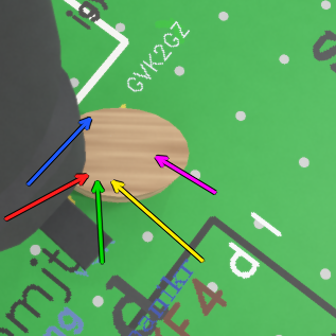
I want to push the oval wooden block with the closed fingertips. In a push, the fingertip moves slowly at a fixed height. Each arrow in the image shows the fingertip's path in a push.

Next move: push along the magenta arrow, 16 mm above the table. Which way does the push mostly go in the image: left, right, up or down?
left

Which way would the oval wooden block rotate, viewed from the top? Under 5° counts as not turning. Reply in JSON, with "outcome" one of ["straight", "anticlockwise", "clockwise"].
{"outcome": "anticlockwise"}
